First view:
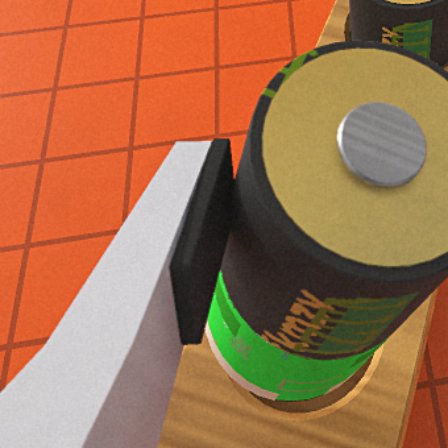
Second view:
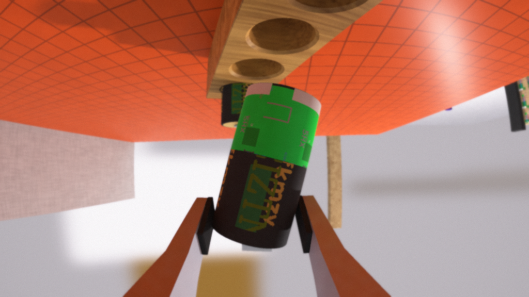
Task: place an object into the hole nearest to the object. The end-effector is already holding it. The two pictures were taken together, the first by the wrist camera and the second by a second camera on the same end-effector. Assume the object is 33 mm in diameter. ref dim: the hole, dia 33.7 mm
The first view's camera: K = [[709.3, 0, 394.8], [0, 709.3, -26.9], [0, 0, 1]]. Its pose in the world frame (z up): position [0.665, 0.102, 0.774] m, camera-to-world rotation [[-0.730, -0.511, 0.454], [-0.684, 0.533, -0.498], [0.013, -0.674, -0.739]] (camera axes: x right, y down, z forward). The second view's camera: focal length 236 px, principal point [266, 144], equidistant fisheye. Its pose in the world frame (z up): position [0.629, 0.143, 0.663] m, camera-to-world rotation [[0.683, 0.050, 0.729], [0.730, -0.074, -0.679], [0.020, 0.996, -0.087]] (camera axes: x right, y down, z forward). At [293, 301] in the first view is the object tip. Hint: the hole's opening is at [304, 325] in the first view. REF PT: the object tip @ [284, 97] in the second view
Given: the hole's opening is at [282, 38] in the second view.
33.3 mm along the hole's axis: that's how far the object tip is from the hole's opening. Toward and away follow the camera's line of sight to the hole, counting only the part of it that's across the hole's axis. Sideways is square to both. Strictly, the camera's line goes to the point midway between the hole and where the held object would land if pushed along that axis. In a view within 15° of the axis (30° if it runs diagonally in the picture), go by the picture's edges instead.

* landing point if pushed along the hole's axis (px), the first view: [307, 351]
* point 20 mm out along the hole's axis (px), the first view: [296, 295]
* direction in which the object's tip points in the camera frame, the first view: [-0.28, 0.65, 0.71]

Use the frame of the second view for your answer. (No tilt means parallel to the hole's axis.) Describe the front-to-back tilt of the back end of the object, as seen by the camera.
Leaning toward the camera

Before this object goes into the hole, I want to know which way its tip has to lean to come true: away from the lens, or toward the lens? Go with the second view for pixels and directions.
Toward the lens
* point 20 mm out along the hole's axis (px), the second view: [284, 74]

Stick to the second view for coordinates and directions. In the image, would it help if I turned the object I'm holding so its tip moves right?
No

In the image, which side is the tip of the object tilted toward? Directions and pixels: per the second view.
Right
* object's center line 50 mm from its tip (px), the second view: [255, 210]
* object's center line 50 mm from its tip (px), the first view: [359, 184]
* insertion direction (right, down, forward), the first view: [-0.01, 0.67, 0.74]

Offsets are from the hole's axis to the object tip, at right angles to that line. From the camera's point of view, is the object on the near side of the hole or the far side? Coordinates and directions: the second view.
The near side.
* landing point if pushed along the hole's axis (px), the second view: [281, 33]

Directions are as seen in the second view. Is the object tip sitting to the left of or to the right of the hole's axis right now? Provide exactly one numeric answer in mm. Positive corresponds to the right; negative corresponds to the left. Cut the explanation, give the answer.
0

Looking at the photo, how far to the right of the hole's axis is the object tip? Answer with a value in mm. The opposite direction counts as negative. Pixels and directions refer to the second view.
0

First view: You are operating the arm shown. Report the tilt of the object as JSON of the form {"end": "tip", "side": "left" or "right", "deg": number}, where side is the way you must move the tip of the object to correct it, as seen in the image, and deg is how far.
{"end": "tip", "side": "right", "deg": 15}

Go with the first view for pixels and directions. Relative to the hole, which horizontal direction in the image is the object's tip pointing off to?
Left
